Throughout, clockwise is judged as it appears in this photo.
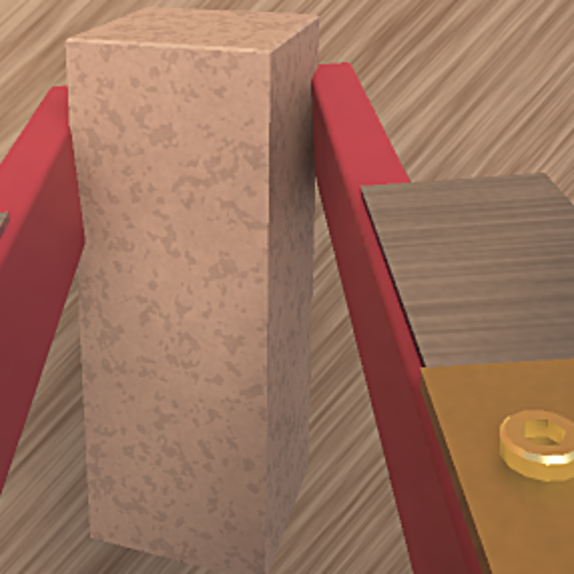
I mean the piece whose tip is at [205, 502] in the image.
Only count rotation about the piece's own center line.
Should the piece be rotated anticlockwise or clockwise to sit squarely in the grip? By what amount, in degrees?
18° anticlockwise

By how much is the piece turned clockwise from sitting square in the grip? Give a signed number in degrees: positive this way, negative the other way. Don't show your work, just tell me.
18
